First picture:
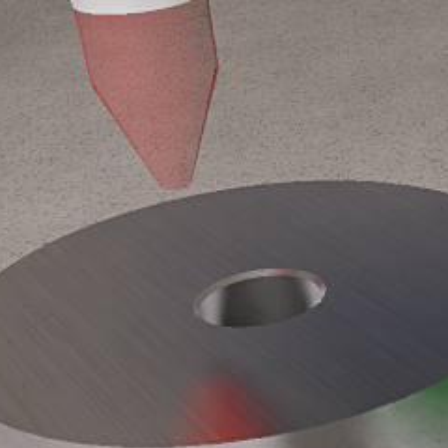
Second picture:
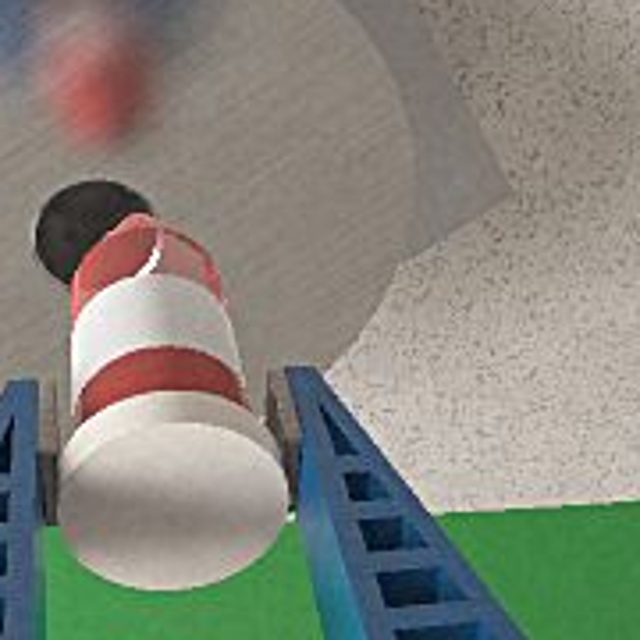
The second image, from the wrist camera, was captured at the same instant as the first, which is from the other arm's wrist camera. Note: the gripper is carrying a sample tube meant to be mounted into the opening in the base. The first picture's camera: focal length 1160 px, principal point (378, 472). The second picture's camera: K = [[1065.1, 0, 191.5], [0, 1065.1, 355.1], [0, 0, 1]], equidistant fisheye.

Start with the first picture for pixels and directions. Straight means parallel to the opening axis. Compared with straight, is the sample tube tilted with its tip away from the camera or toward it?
It's tilted with its tip away from the camera.
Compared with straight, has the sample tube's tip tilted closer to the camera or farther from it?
Farther from the camera.
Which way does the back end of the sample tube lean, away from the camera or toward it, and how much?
Toward the camera, 2 degrees.
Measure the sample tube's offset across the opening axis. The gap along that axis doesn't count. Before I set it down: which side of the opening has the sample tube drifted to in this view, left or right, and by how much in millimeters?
Left, 12.8 millimeters
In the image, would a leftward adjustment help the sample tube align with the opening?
No
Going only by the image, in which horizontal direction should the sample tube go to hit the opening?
Rightward
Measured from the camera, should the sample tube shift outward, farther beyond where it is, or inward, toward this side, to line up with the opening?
Inward
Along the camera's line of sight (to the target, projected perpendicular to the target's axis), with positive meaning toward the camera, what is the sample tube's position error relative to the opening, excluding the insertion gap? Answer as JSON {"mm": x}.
{"mm": -10.4}
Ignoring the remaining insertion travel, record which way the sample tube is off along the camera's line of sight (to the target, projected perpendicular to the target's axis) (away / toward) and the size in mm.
Away, 10.4 mm
